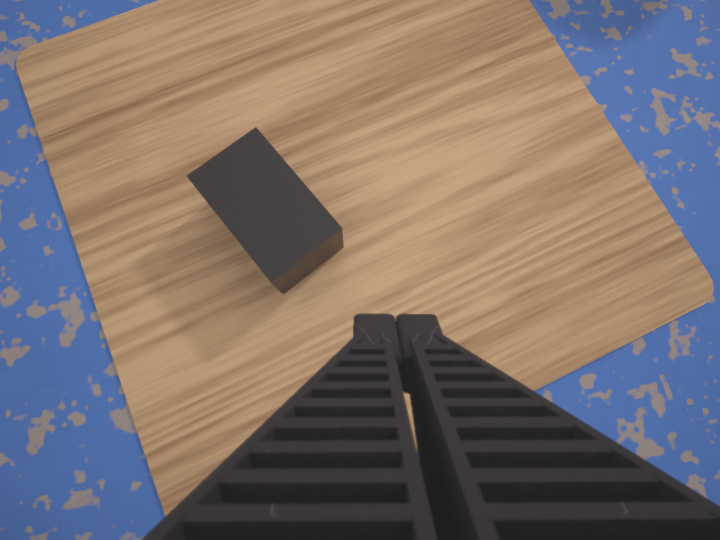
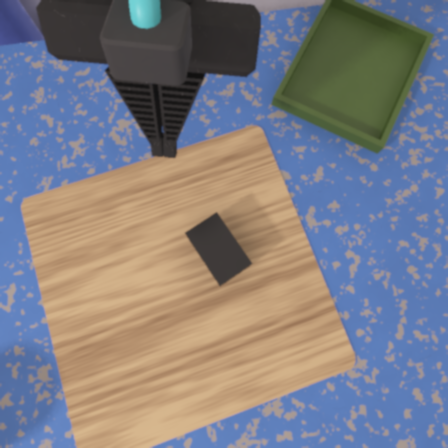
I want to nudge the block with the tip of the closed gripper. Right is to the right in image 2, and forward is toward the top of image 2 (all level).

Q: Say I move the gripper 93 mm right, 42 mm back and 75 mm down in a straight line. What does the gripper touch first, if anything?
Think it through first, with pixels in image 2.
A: Path of the gripper's tip: (164, 154) to (265, 223)
Height above the table: 107 mm to 31 mm
Nothing is in the way.
Answer: Nothing
